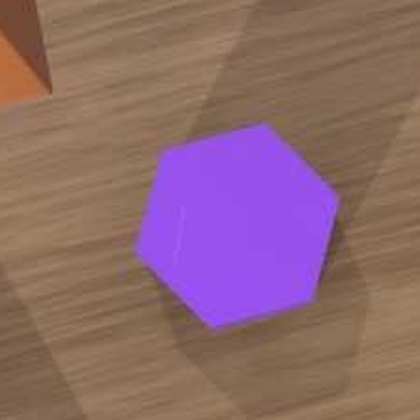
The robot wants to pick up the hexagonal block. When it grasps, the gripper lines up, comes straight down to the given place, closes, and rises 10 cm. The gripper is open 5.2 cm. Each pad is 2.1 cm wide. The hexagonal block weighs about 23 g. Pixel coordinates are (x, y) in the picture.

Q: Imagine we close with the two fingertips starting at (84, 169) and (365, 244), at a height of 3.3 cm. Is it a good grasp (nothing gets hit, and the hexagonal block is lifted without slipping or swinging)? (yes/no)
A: no
